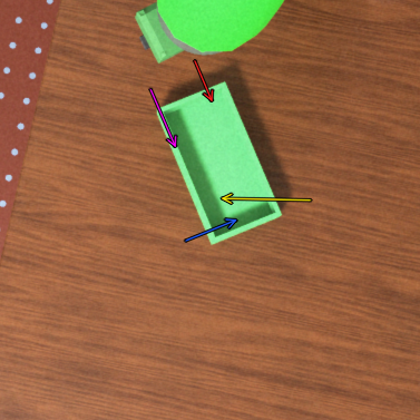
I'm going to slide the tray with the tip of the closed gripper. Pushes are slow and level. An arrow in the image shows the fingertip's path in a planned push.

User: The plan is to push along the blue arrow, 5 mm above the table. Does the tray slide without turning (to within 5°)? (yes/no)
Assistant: no
